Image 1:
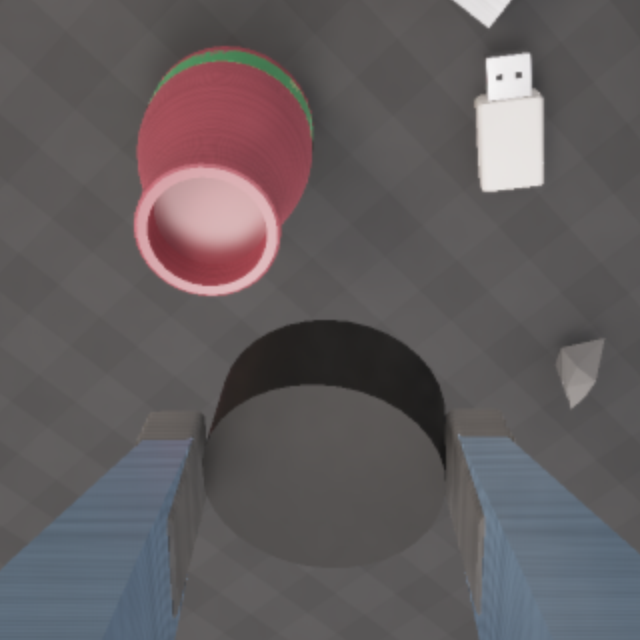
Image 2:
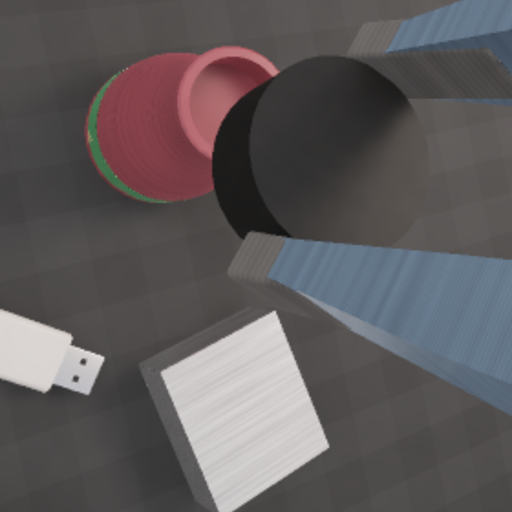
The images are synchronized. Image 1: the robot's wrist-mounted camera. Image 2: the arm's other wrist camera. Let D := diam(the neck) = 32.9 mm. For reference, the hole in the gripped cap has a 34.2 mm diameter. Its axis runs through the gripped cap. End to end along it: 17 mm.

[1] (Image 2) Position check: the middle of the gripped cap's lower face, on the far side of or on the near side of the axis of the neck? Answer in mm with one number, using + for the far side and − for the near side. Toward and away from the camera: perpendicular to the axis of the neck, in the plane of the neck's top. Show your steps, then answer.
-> Image 2: leading end at x=301, y=172, neck at x=237, y=105
Image 1: leading end at x=332, y=412, neck at x=207, y=233
Let g be the gap along the axis, d the offset away from image 2's camera, and s the offset downward in image 2
s ≈ 18.2 mm
In image 2 it looks 7.2 mm out along the axis: 0.41 g + 0.91 d - 0.08 s = 7.2
In image 1 it looks 24.0 mm out along the axis: 0.44 g - 0.41 d - 0.8 s = 24.0
Solving: g = 68.0 mm, d = -21.1 mm
So: -21.1
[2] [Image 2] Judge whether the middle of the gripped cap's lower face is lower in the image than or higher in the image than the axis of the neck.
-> Lower
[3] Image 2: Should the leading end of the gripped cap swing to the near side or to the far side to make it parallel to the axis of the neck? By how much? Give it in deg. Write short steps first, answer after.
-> If it were straight, the gripped cap would be seen about 27° from end-on
It's seen about 29° from end-on
Its rear end leans 29 - 27 = 2° to the far side, so its leading end points to the near side
So: Far side, 2°
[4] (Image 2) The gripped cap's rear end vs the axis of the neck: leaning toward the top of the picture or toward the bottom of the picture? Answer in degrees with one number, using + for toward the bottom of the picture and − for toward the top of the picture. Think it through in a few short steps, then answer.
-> Leading end at x=301, y=172
10 mm back along its center line: x=326, y=162
If it were straight, that would be at x=325, y=168
The difference has a component of 5.4 px toward the top of the picture
At about 5.35 px/mm, that's 5.4 / 5.35 = 1.0 mm
Its rear end leans asin(1.0 / 10) = 6° that way, so its leading end points toward the bottom of the picture
So: -6
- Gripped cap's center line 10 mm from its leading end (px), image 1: x=327, y=452
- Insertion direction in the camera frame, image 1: [-0.02, -0.53, 0.85]
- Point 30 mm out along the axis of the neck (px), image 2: x=286, y=89
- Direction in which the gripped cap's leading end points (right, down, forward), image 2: [-0.57, 0.21, 0.80]
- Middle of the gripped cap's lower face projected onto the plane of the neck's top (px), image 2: x=184, y=191
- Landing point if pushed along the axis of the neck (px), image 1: x=329, y=235
